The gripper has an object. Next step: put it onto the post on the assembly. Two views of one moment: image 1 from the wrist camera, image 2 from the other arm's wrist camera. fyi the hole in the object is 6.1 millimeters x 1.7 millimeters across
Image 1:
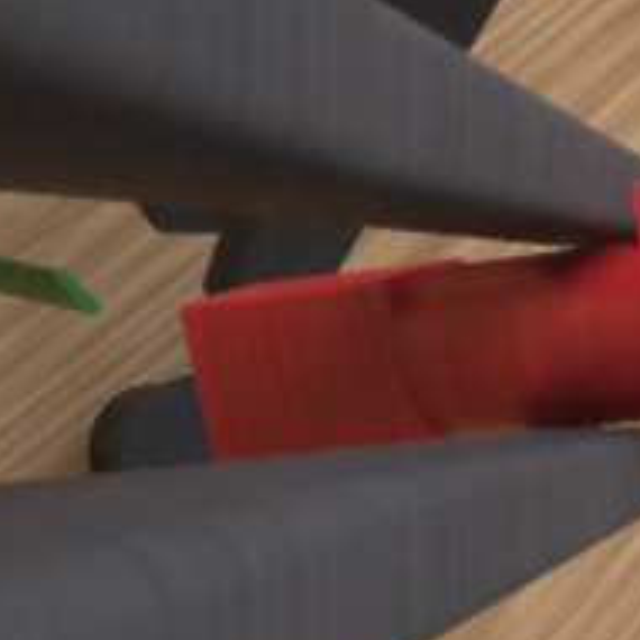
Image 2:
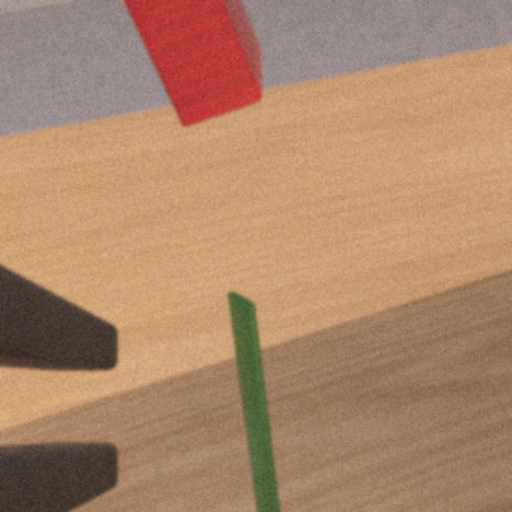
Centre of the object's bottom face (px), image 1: [238, 376]
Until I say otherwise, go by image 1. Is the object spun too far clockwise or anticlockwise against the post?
clockwise
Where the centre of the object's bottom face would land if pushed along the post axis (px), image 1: [76, 336]
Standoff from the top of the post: 26.1 mm
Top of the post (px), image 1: [78, 292]
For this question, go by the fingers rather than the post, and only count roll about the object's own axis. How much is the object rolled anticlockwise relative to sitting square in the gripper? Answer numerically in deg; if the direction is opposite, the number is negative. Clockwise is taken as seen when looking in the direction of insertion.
12.0
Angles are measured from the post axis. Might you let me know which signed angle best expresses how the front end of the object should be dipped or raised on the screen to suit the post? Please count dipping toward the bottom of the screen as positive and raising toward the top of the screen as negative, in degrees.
-14.9°
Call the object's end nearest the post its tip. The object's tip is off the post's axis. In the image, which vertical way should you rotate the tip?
Up
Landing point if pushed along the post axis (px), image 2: [247, 284]
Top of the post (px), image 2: [240, 298]
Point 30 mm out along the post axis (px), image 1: [268, 333]
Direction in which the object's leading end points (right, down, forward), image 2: [0.33, 0.70, 0.64]
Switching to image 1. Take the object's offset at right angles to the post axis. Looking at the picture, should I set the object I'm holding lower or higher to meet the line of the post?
higher
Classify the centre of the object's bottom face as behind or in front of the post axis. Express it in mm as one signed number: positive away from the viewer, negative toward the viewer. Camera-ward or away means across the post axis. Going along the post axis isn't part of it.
1.0
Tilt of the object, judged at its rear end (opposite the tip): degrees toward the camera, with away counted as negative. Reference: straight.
-9.7°
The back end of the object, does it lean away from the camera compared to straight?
Yes
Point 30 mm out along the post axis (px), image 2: [210, 64]
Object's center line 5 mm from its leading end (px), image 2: [207, 50]
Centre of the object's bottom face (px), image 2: [223, 87]
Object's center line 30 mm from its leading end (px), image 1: [526, 343]
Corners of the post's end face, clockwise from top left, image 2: [225, 293], [233, 290], [256, 304], [248, 307]
